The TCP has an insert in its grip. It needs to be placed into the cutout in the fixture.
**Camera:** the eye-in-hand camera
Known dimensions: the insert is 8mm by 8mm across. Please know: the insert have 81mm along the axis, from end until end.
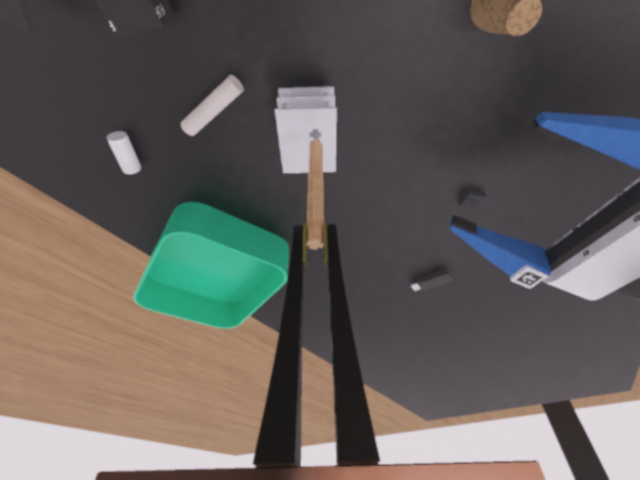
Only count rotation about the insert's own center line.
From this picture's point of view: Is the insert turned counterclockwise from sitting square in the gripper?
no

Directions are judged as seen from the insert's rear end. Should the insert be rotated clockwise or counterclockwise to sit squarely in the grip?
counterclockwise

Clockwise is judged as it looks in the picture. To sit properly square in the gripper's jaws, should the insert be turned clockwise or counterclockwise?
counterclockwise

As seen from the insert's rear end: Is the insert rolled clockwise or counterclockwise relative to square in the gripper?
clockwise
